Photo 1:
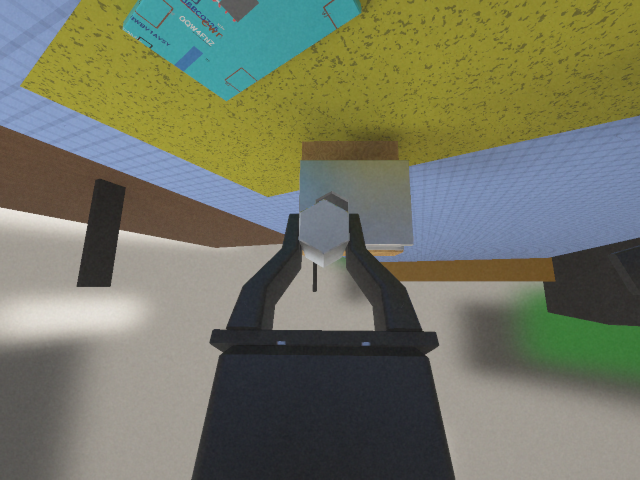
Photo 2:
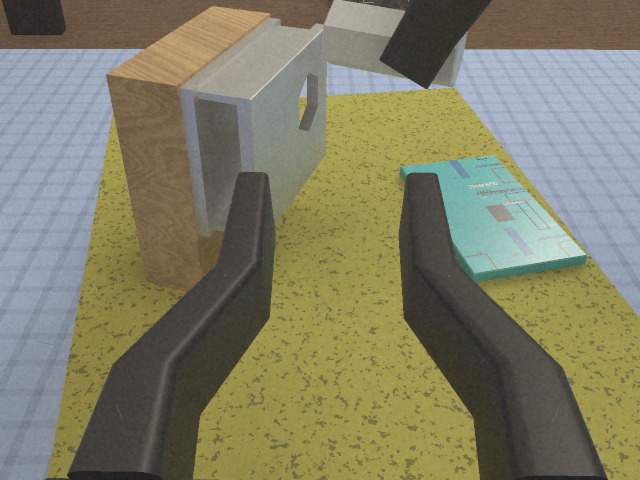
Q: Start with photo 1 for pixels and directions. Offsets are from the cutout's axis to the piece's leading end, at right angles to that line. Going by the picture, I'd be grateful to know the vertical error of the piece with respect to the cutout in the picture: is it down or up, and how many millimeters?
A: Down, 33 mm

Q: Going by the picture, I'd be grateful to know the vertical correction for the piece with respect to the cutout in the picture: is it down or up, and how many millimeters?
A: Up, 33 mm

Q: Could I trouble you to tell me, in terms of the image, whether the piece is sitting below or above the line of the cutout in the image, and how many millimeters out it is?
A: Below, 33 mm

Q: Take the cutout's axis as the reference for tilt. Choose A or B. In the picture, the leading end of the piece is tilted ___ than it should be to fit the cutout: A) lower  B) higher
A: A

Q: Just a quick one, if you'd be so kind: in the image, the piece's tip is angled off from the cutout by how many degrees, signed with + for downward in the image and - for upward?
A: +3°

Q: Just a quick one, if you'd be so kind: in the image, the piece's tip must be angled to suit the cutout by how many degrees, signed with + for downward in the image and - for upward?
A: -3°

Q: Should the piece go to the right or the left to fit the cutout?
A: It should go to the right.

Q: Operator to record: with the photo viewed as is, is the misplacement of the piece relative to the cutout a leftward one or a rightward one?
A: Leftward
